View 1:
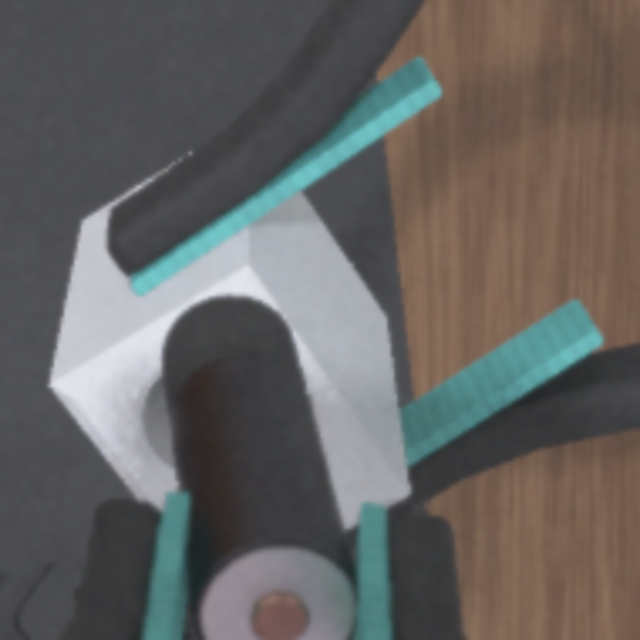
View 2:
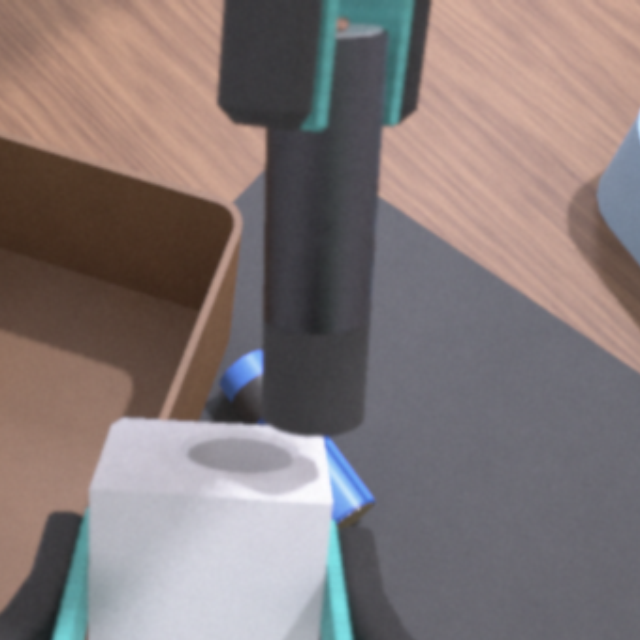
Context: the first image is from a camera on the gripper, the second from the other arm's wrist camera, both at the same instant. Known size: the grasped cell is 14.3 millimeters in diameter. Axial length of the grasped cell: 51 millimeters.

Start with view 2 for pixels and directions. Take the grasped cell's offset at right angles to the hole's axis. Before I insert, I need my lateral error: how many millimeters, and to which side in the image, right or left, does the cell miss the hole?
10 mm, right

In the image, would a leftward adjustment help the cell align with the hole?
Yes

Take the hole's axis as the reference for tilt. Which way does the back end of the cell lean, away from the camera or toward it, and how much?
Toward the camera, 5 degrees.

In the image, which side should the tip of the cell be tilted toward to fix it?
Left

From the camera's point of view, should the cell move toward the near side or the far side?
Toward the far side.

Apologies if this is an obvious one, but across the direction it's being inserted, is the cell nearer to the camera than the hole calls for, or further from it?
nearer
